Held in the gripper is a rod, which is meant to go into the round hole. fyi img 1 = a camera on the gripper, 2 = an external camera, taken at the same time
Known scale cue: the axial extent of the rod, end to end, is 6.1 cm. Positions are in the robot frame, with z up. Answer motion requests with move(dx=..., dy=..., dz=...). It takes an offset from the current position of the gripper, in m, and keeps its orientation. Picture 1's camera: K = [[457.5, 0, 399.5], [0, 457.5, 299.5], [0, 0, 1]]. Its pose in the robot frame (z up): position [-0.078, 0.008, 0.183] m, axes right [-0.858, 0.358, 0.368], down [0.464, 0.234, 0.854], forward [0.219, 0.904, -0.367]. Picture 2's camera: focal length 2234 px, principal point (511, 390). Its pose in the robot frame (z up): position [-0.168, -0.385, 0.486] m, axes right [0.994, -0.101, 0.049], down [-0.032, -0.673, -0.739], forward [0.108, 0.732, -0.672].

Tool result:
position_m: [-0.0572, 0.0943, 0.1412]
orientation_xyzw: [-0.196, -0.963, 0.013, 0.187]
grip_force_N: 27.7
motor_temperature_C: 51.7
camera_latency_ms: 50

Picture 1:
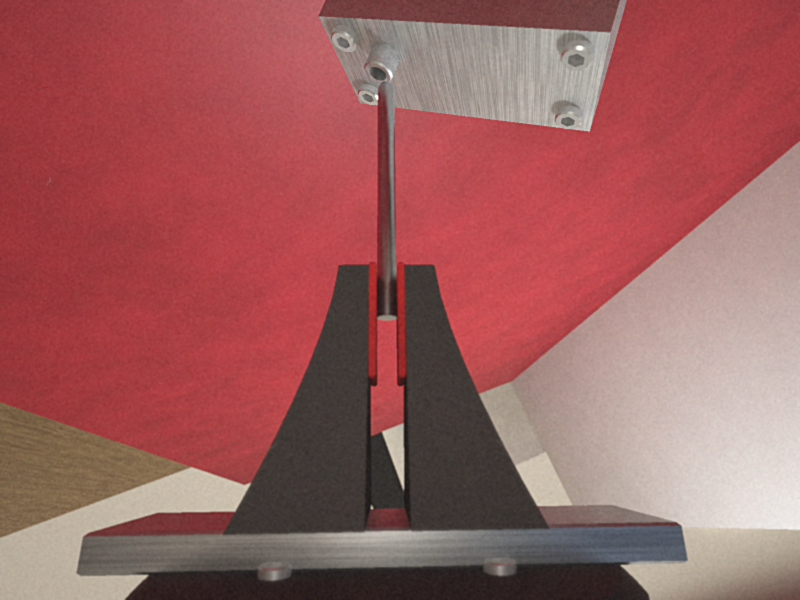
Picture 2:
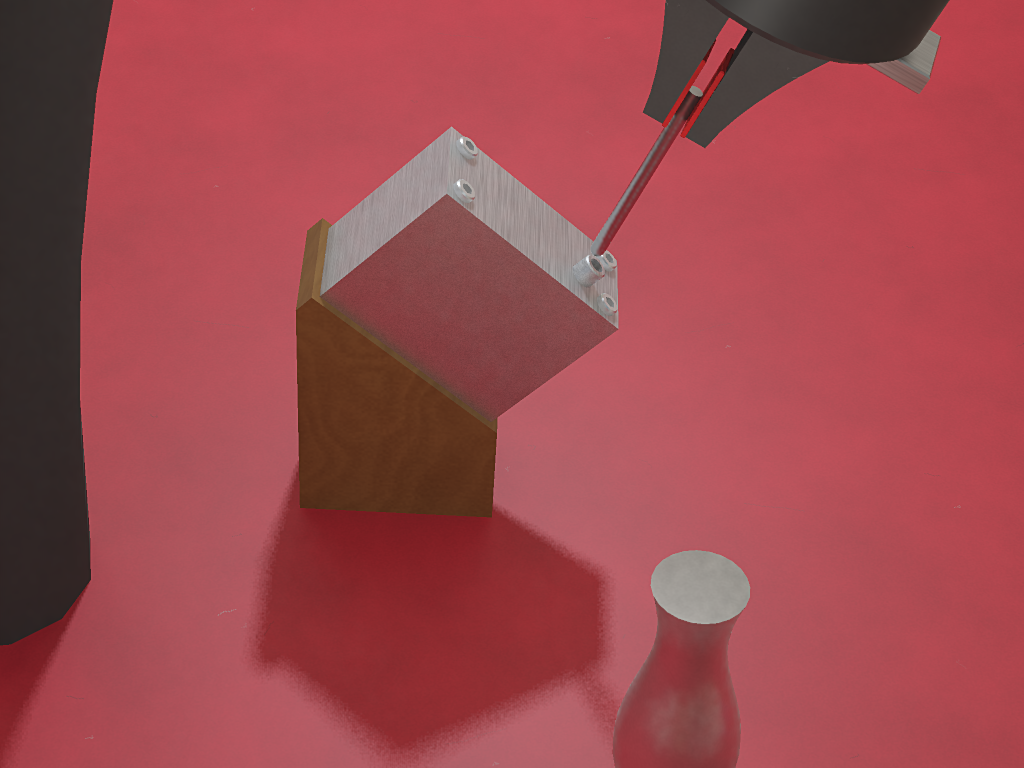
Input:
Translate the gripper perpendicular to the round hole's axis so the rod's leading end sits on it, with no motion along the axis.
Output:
move(dx=0.0017, dy=-0.0015, dz=-0.0017)
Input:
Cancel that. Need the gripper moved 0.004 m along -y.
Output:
move(dx=0.0000, dy=-0.0040, dz=0.0000)
